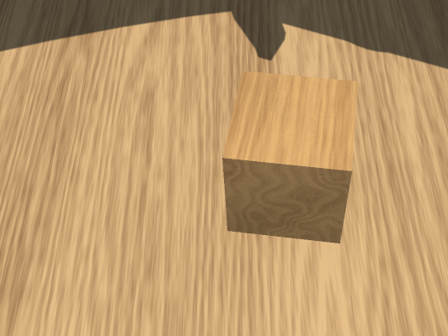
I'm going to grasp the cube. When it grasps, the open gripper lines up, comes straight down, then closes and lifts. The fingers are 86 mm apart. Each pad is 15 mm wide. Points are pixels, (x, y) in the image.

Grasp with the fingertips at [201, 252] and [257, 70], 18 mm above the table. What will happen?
It's held firmly, and lifts cleanly.
